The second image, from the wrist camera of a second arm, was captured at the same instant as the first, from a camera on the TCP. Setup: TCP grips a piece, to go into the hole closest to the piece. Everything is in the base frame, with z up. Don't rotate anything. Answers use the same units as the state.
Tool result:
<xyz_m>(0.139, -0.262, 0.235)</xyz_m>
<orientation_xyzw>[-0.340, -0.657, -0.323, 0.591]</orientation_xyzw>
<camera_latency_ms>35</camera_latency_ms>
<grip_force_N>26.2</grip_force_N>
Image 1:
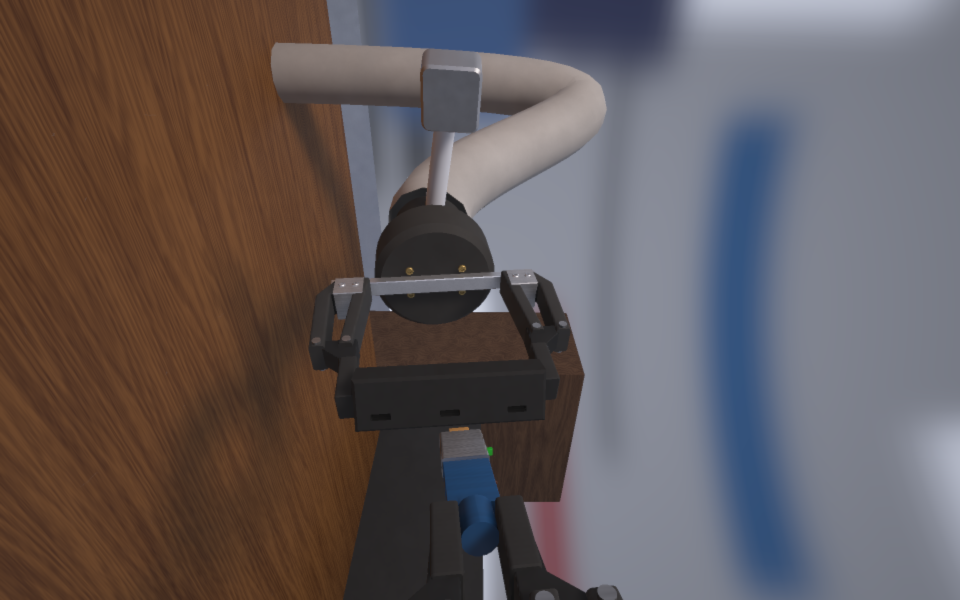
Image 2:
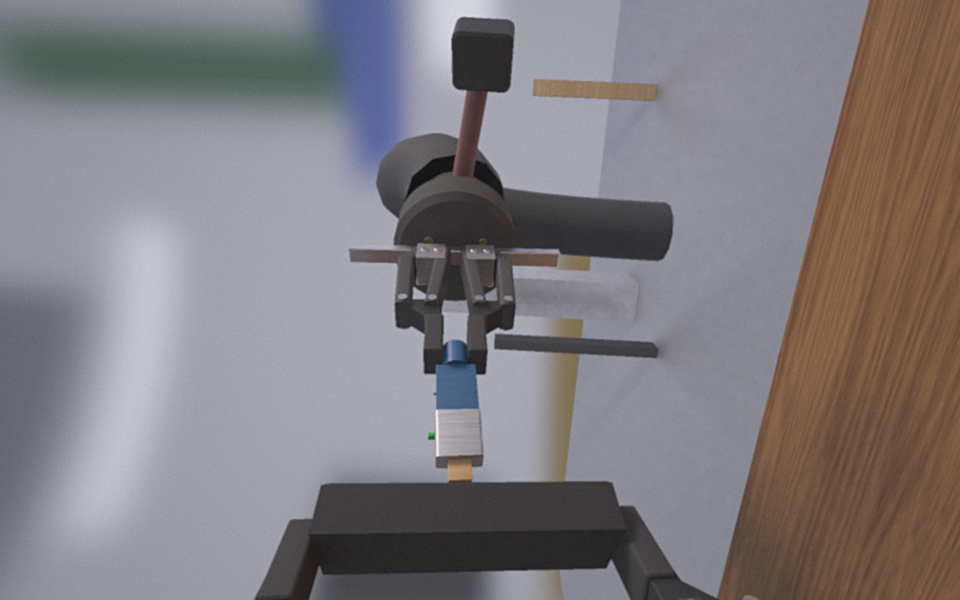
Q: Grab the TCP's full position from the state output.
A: (0.139, -0.262, 0.235)
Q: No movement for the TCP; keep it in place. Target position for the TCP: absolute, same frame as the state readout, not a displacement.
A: (0.139, -0.262, 0.235)
